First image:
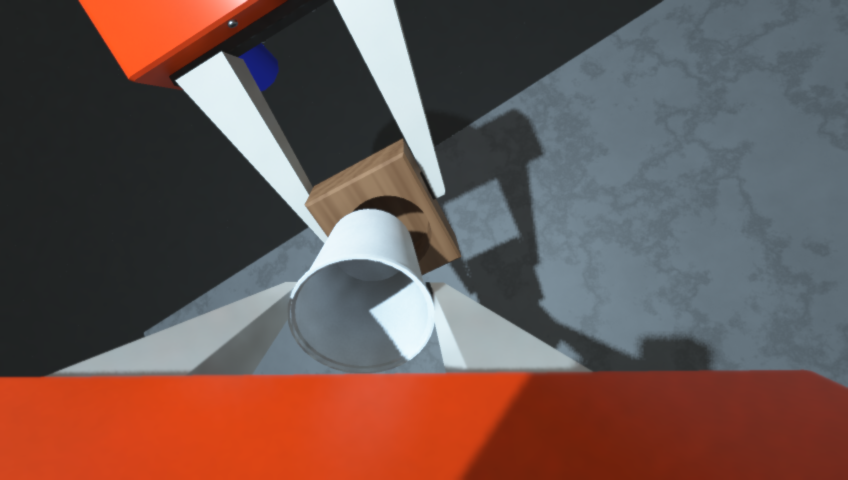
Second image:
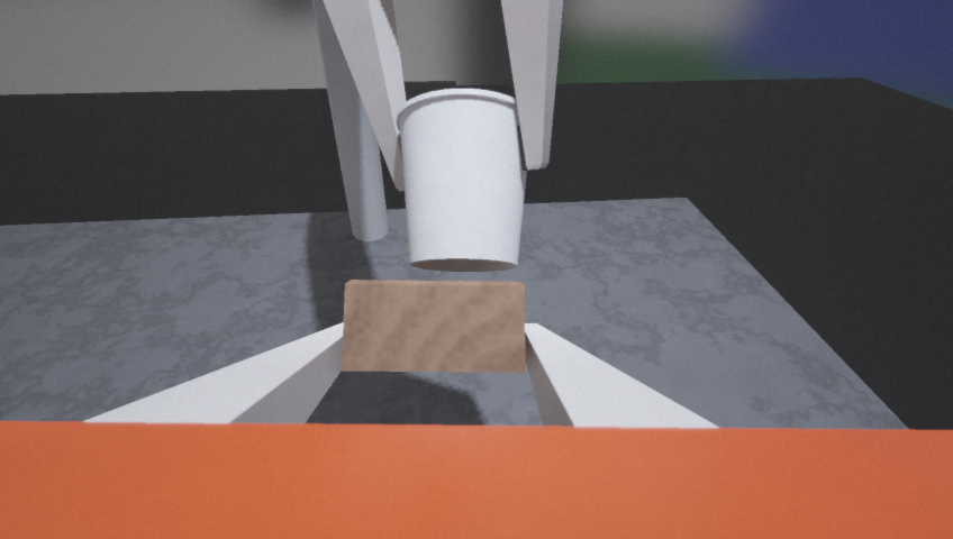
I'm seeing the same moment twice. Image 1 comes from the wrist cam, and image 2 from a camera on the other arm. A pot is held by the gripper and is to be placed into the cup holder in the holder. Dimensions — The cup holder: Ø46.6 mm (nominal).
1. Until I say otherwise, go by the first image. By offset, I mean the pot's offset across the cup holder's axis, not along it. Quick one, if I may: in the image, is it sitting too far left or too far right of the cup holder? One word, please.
left
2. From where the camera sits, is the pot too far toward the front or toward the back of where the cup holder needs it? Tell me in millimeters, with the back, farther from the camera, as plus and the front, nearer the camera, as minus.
+2.8 mm
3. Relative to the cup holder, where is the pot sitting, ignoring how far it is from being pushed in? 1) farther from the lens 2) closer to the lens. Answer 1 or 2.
1
